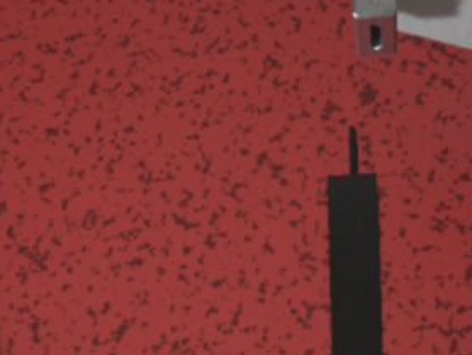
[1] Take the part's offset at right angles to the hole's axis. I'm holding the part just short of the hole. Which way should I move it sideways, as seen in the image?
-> Right.
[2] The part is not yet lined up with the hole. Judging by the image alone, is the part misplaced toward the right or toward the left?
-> Toward the left
